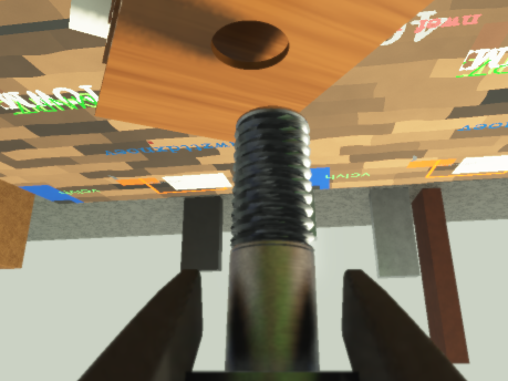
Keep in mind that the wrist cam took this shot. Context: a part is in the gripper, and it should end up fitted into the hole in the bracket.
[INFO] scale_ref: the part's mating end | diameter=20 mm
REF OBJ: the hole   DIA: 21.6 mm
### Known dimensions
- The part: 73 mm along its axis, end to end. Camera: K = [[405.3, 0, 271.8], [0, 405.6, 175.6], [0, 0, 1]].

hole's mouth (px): [250, 47]
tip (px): [272, 125]
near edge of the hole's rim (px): [249, 20]
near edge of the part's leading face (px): [272, 105]
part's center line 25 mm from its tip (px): [272, 214]
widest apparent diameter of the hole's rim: 78 px
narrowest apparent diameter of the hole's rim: 50 px
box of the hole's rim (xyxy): [211, 20, 289, 69]
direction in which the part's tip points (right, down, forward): [0.00, -0.91, 0.42]
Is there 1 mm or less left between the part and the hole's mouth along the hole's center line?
no
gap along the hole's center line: 22.3 mm
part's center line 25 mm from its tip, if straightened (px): [274, 217]
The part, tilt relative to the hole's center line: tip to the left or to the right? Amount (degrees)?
1 degree right
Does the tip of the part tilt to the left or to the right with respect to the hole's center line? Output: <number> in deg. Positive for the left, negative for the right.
-1
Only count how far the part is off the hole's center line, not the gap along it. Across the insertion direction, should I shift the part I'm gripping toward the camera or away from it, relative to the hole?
I should shift it toward the camera.
